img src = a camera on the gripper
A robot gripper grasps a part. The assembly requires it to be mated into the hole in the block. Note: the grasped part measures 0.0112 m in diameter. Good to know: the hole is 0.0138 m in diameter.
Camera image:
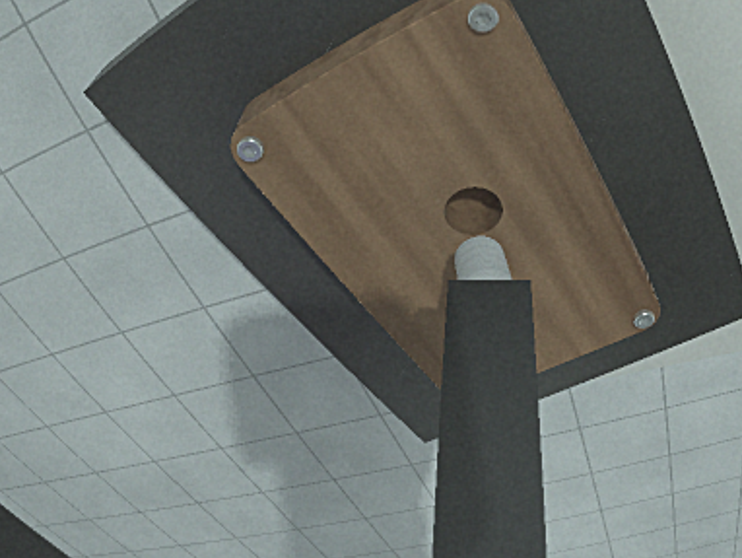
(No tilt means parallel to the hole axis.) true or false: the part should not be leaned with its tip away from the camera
true

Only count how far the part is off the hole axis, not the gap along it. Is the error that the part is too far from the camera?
Yes
